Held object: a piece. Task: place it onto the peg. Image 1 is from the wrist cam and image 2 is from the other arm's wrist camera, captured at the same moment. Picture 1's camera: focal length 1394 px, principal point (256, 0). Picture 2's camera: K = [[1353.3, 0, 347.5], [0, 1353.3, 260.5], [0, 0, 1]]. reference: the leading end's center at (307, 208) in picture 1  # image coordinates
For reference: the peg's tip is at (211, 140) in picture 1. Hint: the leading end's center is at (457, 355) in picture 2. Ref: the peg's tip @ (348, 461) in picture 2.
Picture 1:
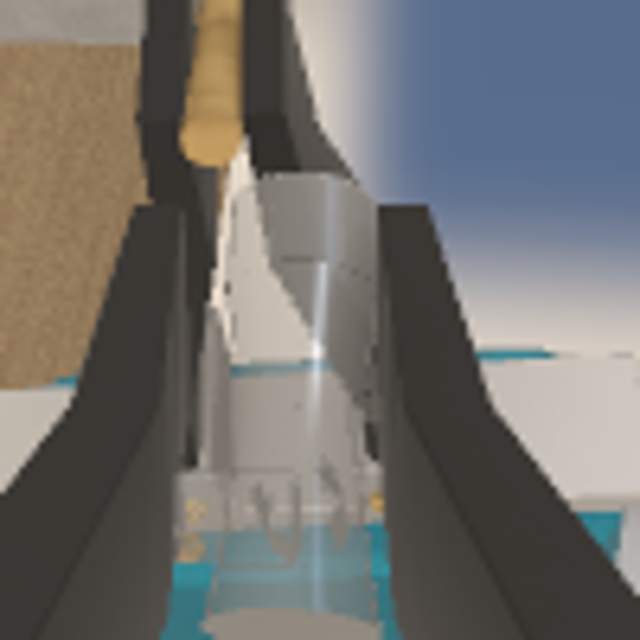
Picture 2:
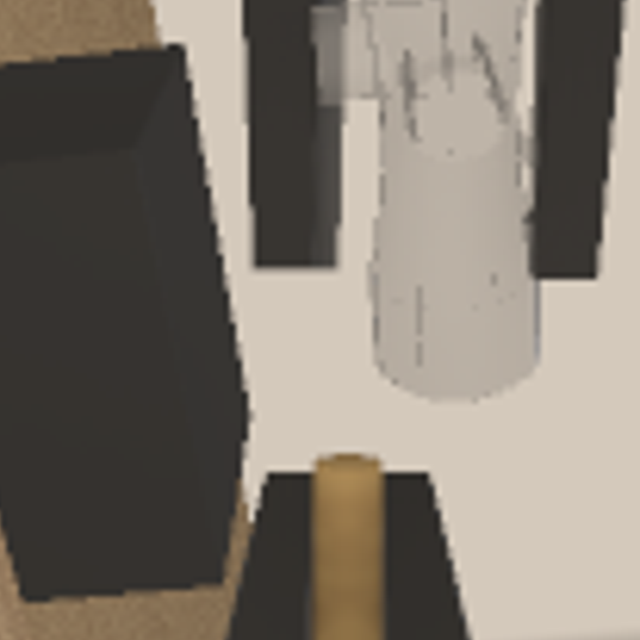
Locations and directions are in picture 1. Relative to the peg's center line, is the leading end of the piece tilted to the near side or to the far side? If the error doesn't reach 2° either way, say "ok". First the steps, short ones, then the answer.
Leading end at (307, 208)
30 mm back along its center line: (295, 515)
If it were straight, that would be at (305, 427)
The difference has a component of 116.4 px to the far side
At about 8.86 px/mm, that's 116.4 / 8.86 = 13.1 mm
Its tail end leans asin(13.1 / 30) = 26° that way, so its leading end points to the near side
Final answer: Near side
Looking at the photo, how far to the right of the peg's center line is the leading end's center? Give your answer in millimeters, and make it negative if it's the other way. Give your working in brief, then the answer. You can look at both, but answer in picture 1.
Leading end at (307, 208), peg at (211, 140)
Gap along the axis ≈ 10.4 mm
Pushed straight on, it lands at (307, 151)
Its miss has a component of 96.9 px right
Scale that way ≈ 9.42 px/mm
Offset = 96.9 / 9.42 = 10.3 mm
Final answer: 10.3
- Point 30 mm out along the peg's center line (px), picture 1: (188, 327)
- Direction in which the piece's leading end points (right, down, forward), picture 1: [0.06, -0.80, 0.60]
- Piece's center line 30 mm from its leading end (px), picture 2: (445, 48)
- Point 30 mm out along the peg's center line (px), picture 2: (348, 142)
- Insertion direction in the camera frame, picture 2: [0.00, 1.00, 0.07]
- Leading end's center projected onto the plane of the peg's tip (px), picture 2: (456, 466)
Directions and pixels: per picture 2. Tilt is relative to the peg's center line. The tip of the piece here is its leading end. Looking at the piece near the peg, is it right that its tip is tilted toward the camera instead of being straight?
No
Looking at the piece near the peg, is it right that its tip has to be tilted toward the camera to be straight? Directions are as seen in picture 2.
Yes
